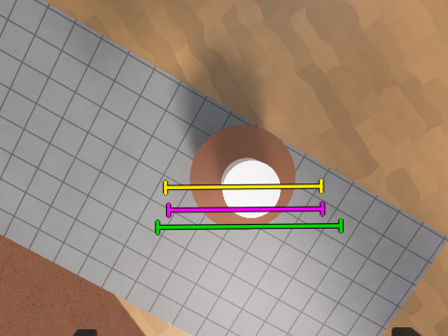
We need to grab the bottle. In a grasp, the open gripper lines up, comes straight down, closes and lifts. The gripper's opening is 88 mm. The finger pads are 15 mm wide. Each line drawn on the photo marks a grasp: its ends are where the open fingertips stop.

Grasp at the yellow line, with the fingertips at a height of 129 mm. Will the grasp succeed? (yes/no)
yes
